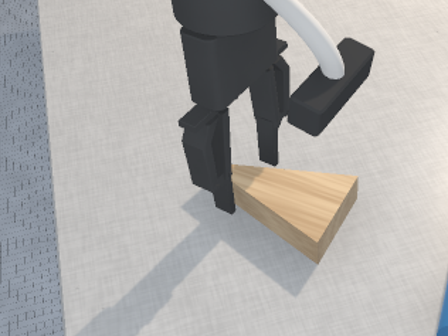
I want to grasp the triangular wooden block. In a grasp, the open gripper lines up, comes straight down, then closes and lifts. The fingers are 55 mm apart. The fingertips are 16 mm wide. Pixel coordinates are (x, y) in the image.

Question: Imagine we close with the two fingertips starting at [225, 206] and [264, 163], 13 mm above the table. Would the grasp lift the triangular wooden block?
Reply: Yes.
